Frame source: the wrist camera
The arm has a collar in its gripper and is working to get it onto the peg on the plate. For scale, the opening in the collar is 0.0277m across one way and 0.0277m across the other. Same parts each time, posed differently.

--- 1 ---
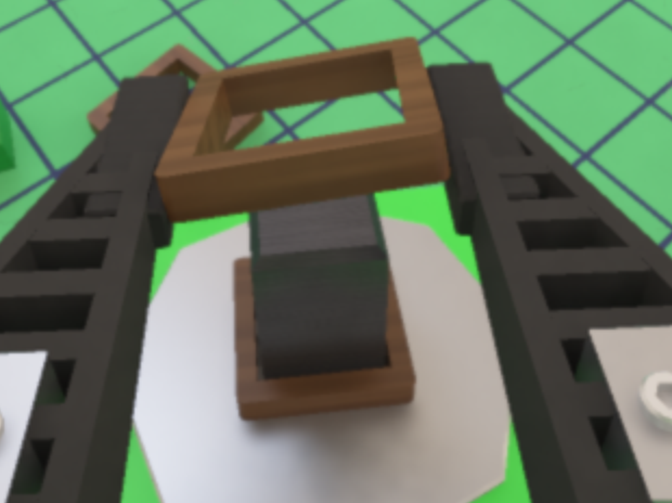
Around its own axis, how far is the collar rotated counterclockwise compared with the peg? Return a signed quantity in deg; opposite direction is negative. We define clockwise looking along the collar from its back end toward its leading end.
-6
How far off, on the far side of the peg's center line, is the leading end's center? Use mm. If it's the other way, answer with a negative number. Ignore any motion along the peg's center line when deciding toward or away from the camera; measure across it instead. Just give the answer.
-18.4
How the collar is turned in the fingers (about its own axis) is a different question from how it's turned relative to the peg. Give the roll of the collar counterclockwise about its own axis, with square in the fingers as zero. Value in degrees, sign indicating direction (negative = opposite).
-3
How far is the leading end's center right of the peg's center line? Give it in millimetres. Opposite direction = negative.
0.2
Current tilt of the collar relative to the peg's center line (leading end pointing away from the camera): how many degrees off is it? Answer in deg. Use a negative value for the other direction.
-16

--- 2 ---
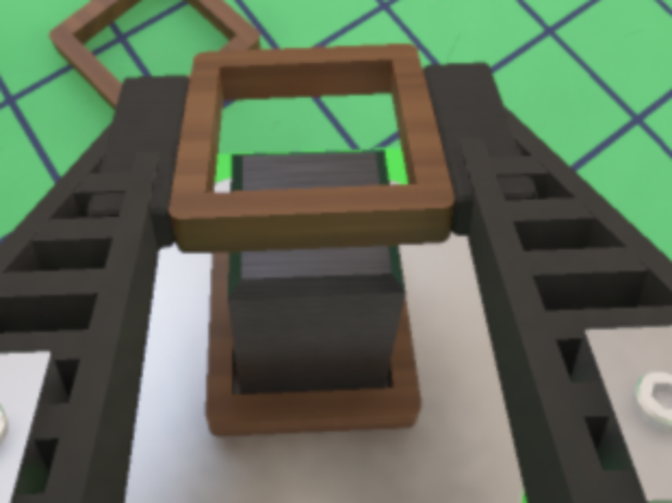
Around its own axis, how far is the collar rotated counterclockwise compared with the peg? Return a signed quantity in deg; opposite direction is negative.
-1
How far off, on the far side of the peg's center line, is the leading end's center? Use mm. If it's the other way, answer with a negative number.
6.2
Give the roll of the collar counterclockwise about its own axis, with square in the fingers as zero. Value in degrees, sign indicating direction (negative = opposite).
0
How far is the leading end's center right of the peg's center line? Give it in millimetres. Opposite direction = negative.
-0.7
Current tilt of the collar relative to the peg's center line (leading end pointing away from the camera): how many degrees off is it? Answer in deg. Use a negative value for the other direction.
-10

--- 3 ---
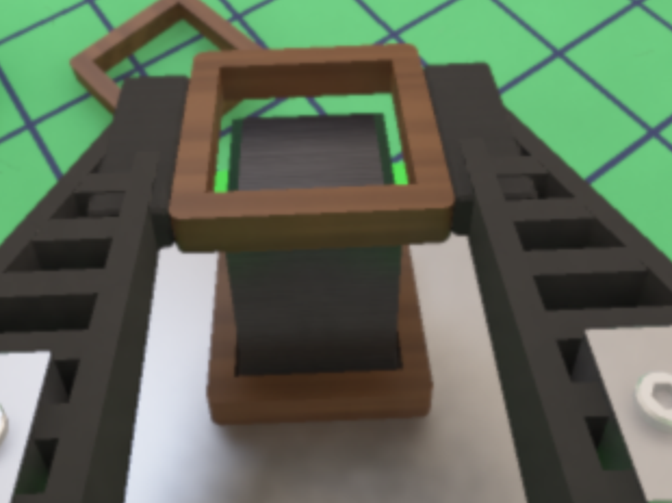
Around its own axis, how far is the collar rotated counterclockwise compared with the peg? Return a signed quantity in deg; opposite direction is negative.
0
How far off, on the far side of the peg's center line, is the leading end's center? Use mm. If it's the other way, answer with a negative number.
0.0
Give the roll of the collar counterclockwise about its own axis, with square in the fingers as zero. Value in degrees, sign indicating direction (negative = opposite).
0
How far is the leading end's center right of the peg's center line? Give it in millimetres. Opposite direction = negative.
0.0
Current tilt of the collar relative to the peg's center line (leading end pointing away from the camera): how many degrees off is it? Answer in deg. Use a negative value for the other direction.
0

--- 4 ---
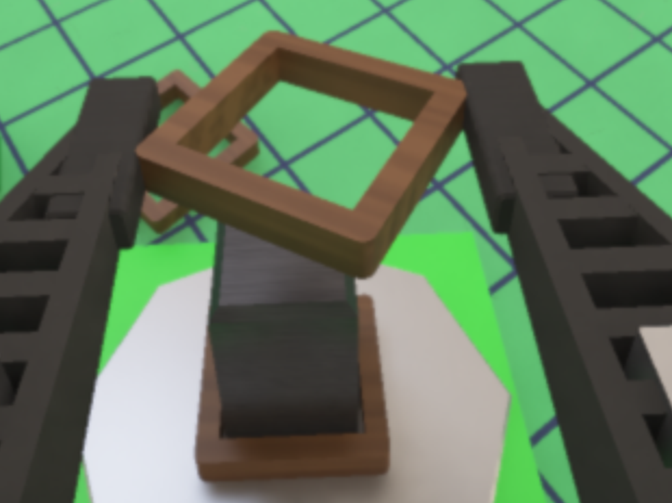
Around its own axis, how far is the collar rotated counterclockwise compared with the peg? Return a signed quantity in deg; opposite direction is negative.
-31
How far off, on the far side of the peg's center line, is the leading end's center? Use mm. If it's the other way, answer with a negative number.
-6.5
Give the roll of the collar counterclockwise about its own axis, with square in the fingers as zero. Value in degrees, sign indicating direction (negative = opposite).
-31
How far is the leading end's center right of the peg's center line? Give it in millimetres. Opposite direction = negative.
5.6
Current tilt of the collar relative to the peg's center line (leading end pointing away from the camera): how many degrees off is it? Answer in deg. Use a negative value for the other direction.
0

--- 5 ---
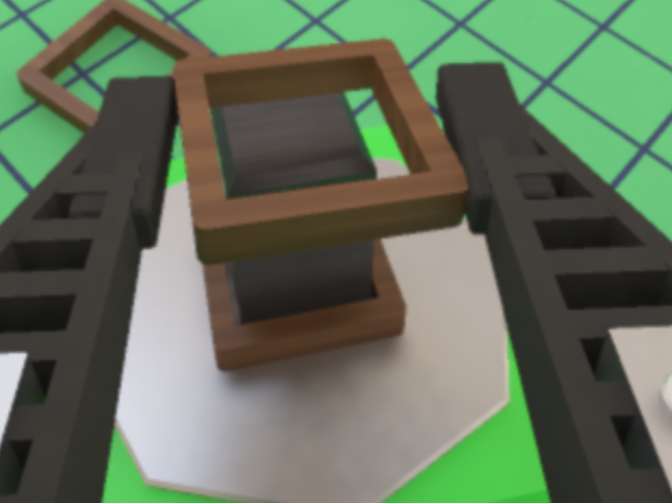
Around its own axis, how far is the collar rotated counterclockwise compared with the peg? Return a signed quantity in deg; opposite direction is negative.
0
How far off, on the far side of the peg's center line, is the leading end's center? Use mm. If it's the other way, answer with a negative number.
-17.1
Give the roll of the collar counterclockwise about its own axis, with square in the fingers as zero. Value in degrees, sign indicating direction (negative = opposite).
11
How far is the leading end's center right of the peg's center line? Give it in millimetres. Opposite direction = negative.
3.0
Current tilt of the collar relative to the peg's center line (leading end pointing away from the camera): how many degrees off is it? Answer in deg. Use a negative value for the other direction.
0

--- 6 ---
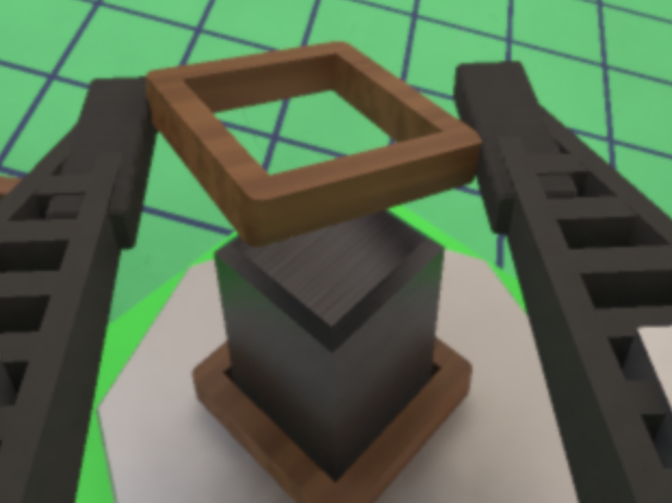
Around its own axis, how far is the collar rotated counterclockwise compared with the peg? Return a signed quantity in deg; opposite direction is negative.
-15
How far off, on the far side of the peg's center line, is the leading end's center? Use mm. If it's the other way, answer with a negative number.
6.4
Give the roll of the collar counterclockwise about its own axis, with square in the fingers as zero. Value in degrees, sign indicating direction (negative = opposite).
30
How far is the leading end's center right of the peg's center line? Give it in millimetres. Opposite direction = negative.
-3.2
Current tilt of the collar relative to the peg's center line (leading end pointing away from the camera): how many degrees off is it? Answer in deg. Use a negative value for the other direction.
-11

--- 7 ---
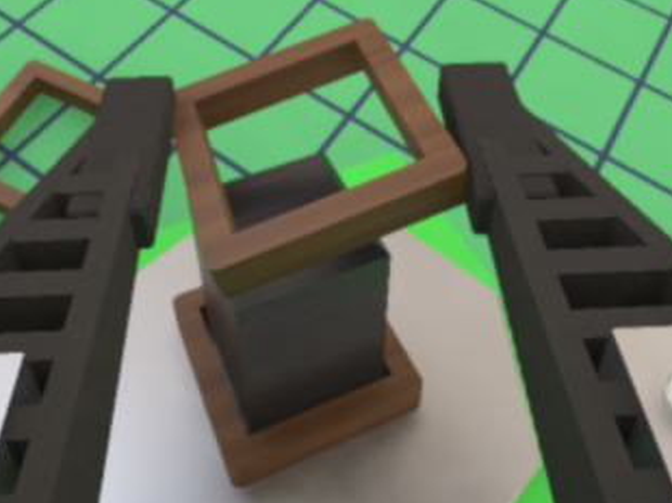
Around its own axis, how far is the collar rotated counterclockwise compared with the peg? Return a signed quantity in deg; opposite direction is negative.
-6
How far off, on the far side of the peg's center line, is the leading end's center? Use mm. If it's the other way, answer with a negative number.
1.4
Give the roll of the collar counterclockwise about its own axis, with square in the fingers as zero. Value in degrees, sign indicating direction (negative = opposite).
16
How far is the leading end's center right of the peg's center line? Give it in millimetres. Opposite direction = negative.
4.6
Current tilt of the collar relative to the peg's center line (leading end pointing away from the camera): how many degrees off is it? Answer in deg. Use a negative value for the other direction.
4

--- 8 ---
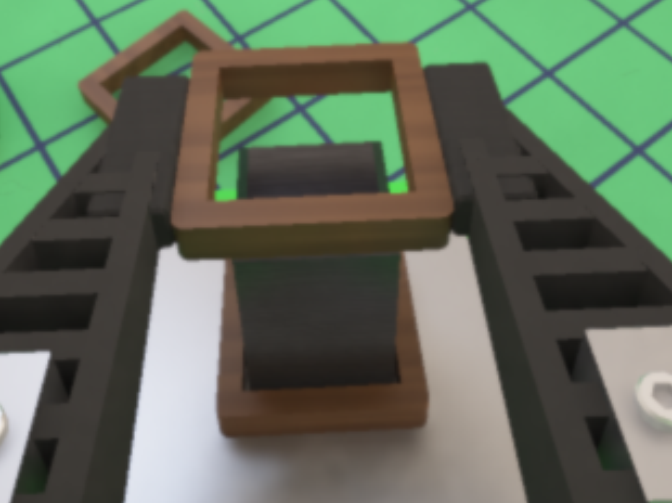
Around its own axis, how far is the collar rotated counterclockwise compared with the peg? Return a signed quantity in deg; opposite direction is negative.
-1
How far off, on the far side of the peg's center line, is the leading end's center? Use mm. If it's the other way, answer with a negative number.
-2.6
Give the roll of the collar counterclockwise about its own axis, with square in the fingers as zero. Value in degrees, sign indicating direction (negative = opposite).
0
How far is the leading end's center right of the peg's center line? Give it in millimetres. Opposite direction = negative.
-0.2
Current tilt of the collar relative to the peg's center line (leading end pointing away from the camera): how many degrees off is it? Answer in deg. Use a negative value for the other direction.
3
